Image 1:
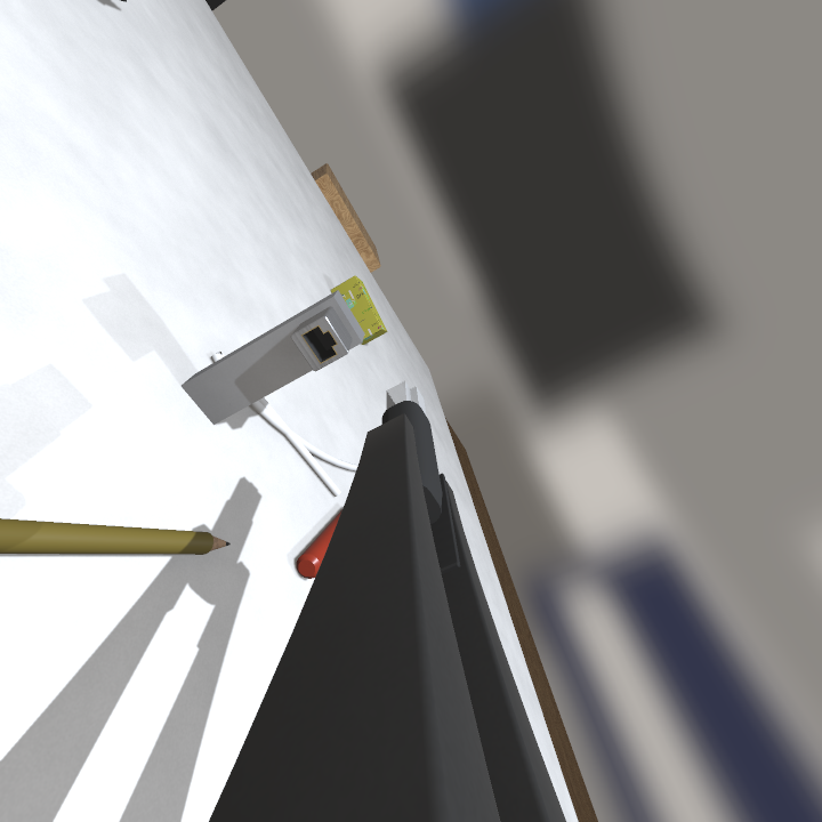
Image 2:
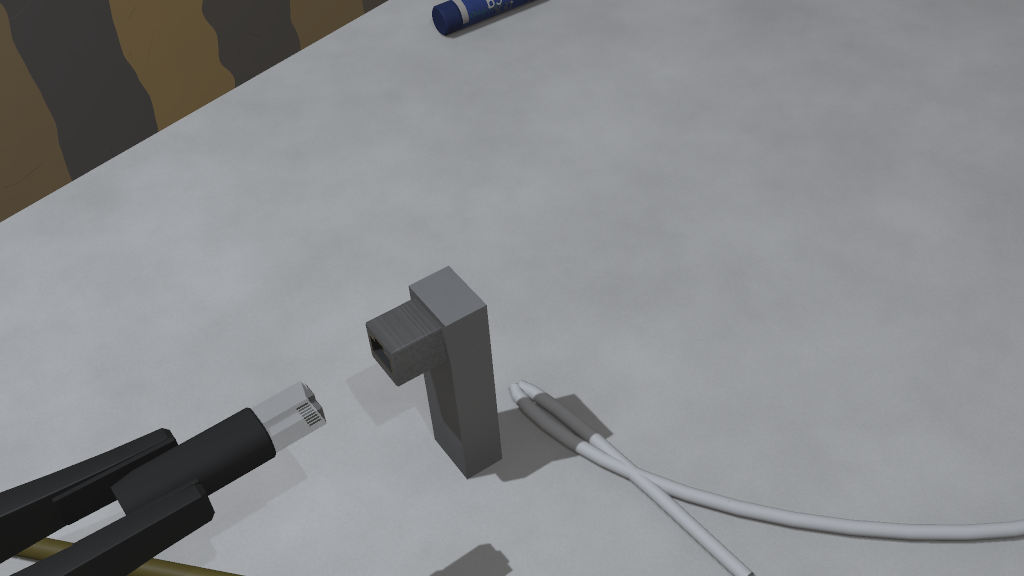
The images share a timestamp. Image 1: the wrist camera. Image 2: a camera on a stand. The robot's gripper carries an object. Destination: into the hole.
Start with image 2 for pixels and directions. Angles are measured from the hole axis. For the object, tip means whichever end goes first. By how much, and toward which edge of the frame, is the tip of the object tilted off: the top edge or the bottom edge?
2° toward the top edge
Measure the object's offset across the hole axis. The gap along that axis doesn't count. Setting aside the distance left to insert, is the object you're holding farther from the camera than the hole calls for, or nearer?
Nearer
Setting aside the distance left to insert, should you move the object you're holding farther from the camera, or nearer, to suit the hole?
Farther
